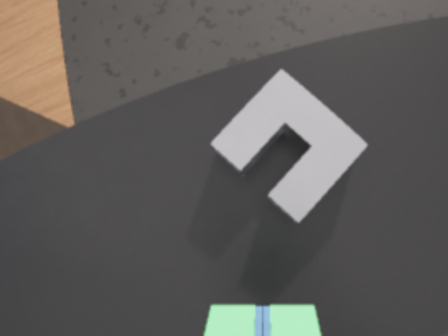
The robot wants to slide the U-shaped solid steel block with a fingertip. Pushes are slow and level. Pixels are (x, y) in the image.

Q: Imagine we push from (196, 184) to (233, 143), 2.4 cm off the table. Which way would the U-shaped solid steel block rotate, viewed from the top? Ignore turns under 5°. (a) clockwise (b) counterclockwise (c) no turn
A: a
